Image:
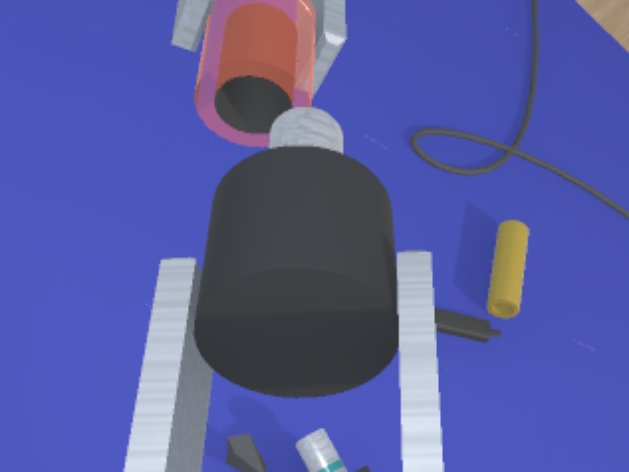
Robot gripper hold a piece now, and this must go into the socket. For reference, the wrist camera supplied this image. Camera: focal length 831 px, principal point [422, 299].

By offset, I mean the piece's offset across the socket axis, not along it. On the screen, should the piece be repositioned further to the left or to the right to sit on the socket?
It should be repositioned further to the left.

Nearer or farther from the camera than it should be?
nearer

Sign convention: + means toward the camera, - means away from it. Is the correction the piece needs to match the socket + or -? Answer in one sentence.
The correction is -.

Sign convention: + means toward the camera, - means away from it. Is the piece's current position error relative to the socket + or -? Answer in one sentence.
The error is +.

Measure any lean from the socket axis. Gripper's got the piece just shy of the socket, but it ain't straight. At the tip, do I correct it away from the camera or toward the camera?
Toward

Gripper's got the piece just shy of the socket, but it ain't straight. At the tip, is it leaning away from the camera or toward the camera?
Away

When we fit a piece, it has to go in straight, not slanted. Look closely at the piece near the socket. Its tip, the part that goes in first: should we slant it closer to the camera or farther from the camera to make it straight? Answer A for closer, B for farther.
A
